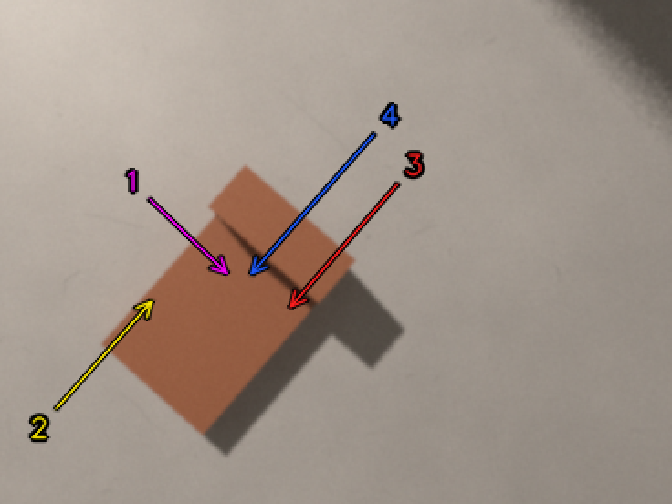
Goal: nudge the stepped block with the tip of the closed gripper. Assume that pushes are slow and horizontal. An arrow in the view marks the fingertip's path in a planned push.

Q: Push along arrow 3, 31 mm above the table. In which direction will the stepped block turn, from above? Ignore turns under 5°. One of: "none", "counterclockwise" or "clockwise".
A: clockwise
